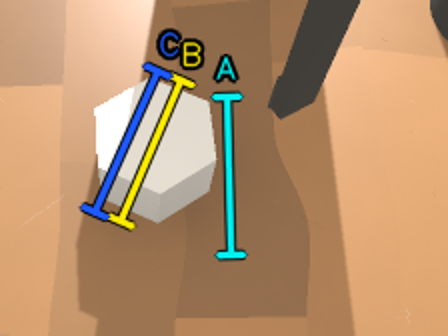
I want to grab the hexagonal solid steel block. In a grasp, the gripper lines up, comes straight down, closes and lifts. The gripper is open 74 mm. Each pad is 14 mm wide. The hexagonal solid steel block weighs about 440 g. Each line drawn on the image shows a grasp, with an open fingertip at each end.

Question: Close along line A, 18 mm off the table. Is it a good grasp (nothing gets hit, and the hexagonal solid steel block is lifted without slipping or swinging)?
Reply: No
